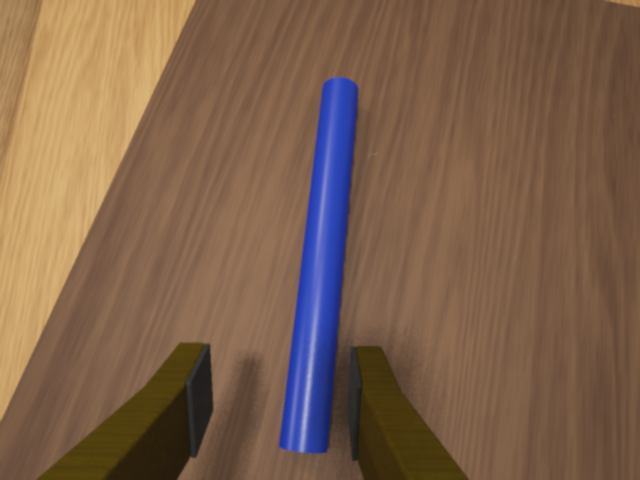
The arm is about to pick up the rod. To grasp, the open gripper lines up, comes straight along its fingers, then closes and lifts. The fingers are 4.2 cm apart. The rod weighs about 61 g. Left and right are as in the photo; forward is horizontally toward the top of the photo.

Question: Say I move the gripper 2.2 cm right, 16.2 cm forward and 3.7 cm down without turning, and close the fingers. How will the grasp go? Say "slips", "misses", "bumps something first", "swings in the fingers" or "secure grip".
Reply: misses
